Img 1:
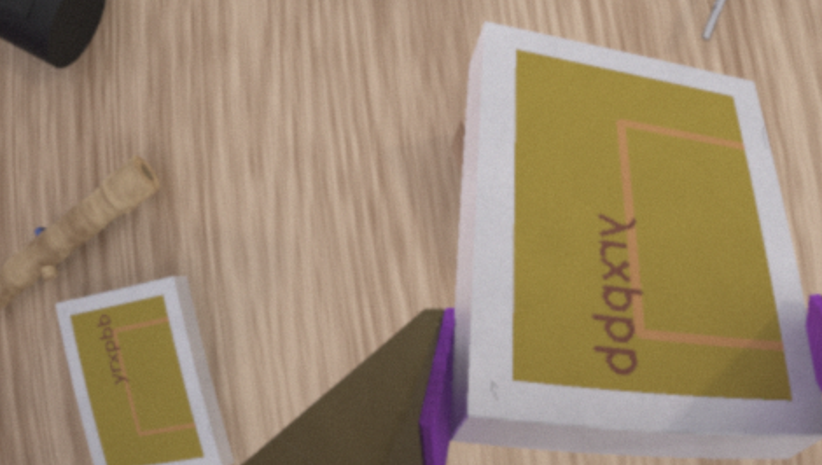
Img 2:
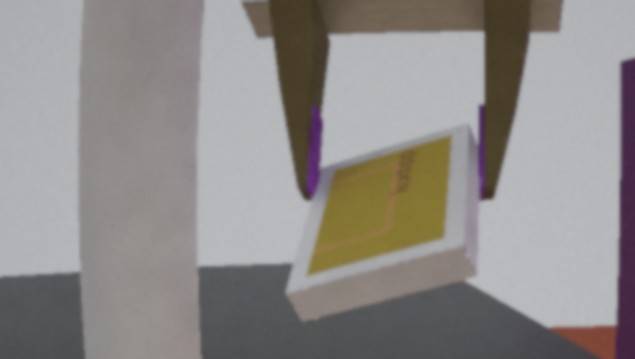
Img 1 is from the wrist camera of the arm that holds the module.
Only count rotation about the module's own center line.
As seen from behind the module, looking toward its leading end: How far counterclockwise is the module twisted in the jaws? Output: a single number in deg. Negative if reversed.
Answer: -18
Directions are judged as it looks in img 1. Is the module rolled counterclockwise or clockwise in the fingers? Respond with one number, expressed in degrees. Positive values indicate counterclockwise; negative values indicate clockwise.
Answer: -18
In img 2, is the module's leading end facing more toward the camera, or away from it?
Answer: Toward
